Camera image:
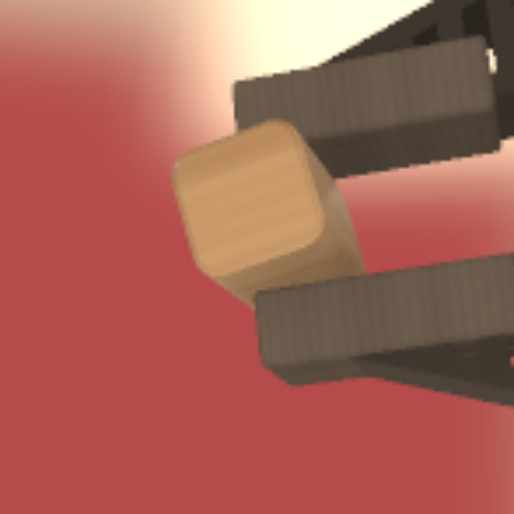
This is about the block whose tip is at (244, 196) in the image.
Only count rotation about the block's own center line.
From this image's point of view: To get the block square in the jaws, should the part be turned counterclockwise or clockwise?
clockwise
